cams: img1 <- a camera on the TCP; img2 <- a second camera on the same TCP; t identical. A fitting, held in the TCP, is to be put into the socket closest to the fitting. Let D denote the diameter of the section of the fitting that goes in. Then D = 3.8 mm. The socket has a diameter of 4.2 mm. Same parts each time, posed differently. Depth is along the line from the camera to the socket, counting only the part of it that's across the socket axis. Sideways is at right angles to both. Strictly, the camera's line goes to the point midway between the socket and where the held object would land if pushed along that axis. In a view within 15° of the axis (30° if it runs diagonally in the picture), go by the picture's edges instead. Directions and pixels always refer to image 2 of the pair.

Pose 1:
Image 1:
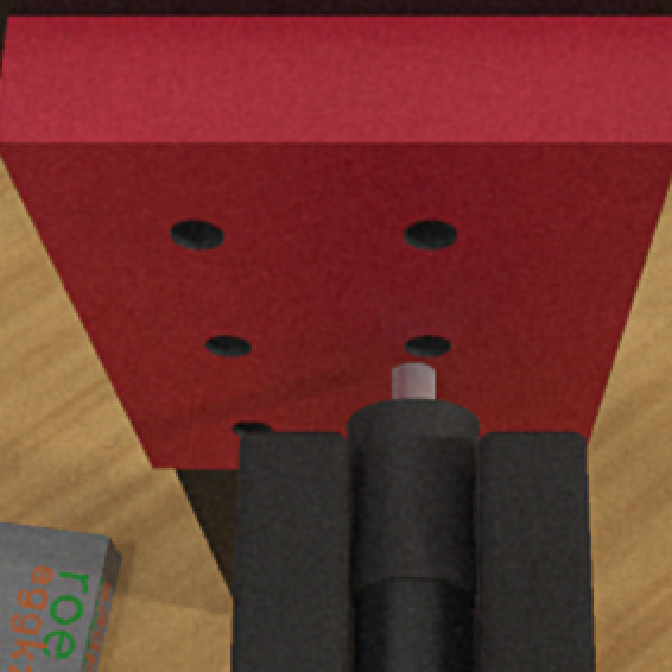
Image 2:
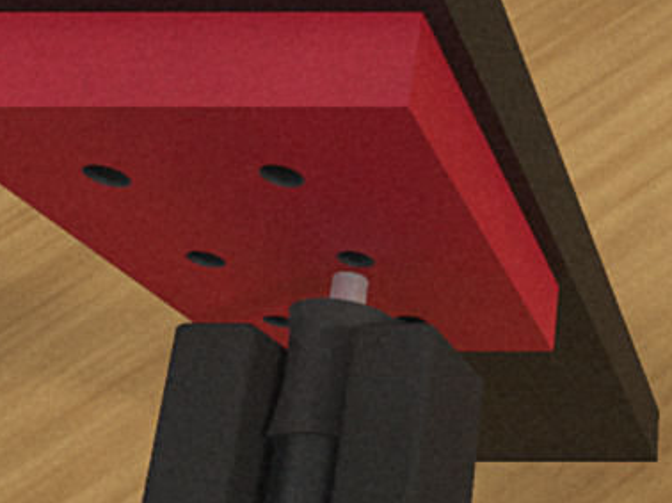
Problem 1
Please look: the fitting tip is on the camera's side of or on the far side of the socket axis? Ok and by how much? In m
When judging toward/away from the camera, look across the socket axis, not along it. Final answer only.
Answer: far side, 0.003 m
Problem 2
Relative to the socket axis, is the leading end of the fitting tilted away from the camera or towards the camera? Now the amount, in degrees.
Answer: 0.0°
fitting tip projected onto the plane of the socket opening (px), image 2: [352, 268]
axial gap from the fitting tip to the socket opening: 0.001 m

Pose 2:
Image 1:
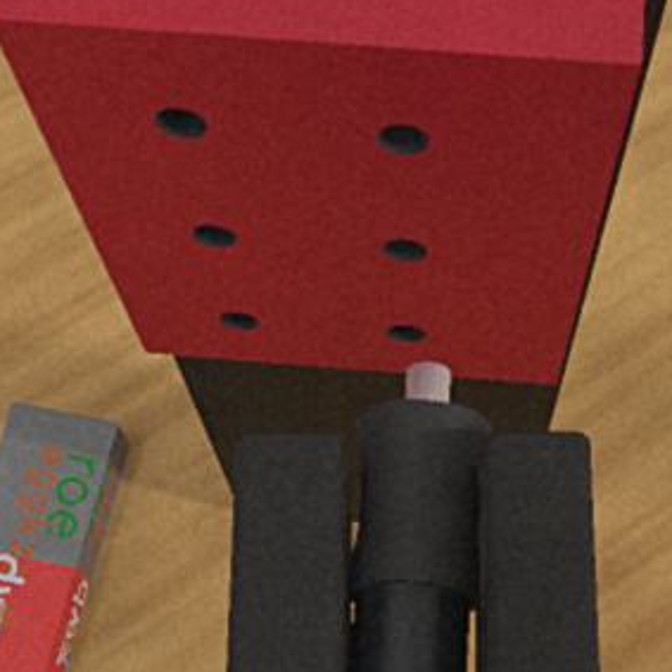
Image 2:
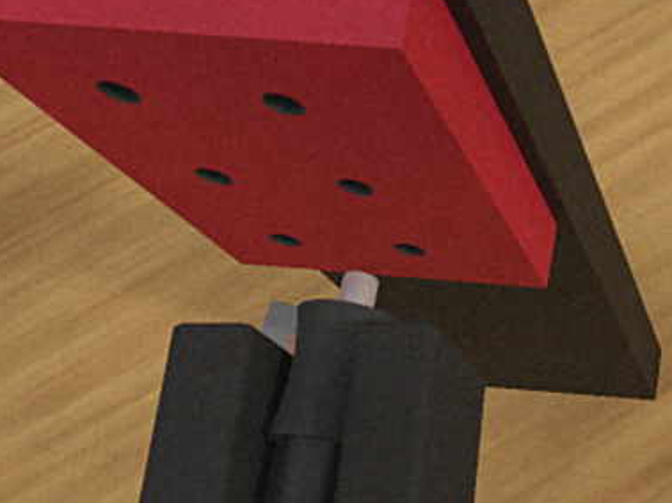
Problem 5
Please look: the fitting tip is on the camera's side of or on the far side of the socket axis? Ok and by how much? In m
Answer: camera's side, 0.001 m
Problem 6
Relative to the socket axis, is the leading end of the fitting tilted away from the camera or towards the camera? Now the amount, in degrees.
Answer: away, 1.6°
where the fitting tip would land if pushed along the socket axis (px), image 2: [380, 189]
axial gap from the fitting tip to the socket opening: 0.012 m

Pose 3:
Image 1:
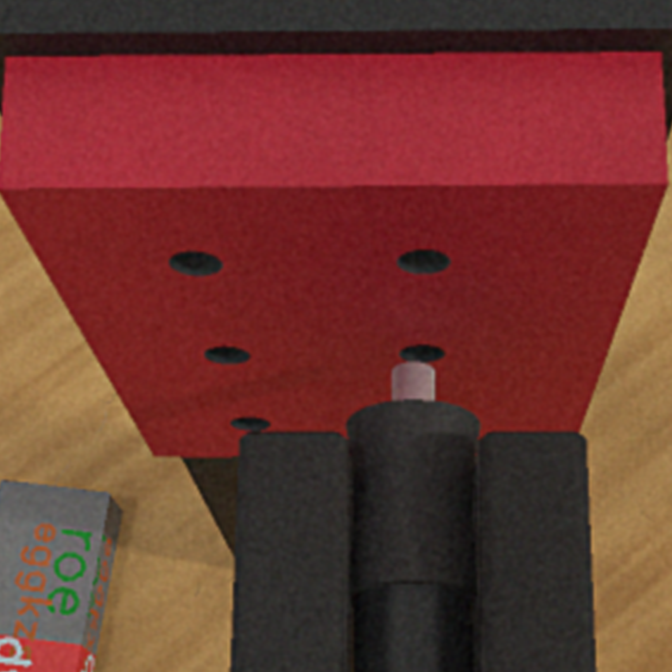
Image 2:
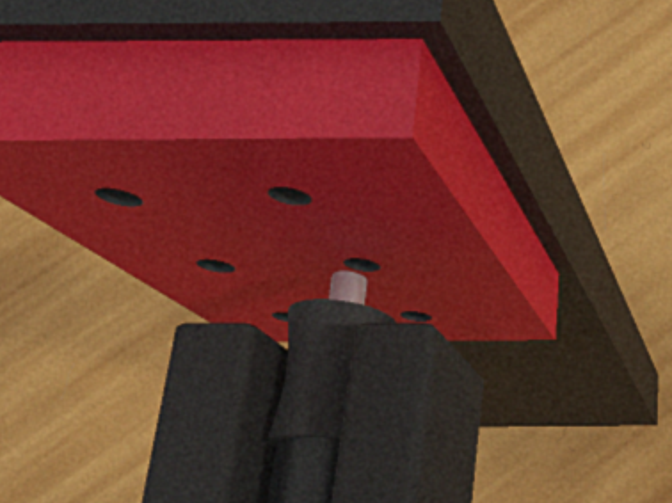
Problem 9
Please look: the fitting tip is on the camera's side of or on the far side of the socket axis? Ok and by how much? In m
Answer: camera's side, 0.001 m
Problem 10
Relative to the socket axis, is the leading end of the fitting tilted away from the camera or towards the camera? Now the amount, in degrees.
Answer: away, 2.0°
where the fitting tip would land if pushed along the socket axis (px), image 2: [351, 261]
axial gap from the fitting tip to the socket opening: 0.002 m
